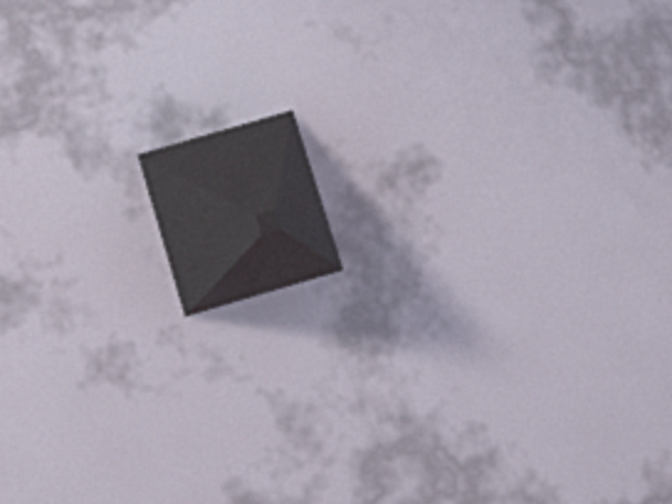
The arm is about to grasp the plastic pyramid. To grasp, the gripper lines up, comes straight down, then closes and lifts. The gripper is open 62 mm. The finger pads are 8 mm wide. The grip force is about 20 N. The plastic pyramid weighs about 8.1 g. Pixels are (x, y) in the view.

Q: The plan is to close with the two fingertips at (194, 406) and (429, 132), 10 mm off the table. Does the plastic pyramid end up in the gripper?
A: No.
